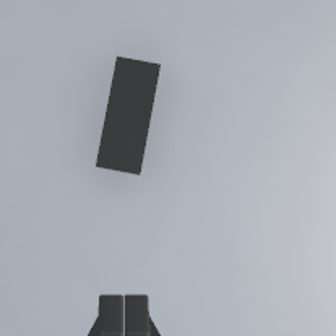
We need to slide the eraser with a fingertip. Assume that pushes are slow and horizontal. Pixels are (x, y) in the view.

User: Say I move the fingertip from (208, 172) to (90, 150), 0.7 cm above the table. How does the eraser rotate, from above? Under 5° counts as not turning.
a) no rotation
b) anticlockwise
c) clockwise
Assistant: c
